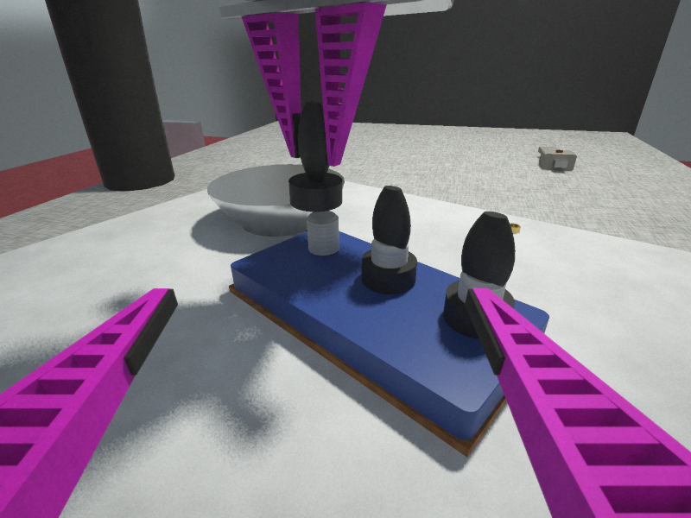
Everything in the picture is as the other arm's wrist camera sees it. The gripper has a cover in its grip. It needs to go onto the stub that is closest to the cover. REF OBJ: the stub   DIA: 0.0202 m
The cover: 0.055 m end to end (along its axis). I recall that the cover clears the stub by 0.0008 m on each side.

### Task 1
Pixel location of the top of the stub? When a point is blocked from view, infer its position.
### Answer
(322, 214)
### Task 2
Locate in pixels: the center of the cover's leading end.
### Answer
(316, 201)
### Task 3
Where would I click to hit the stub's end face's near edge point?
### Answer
(322, 219)
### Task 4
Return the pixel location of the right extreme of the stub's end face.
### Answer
(335, 214)
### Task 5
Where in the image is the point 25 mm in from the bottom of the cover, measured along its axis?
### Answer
(315, 159)
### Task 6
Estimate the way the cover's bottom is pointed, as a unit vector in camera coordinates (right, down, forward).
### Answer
[-0.01, 0.87, 0.50]
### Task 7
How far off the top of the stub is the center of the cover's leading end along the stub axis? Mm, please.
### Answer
12.4 mm
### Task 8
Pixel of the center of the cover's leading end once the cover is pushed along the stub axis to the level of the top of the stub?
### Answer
(317, 221)
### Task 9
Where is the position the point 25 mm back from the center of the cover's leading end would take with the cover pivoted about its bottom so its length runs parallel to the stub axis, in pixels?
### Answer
(314, 159)
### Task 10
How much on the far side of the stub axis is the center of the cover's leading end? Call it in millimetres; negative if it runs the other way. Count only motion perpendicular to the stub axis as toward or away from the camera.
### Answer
-10.0
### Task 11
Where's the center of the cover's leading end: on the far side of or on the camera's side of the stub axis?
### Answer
camera's side
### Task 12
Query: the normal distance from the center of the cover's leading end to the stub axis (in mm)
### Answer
10.5
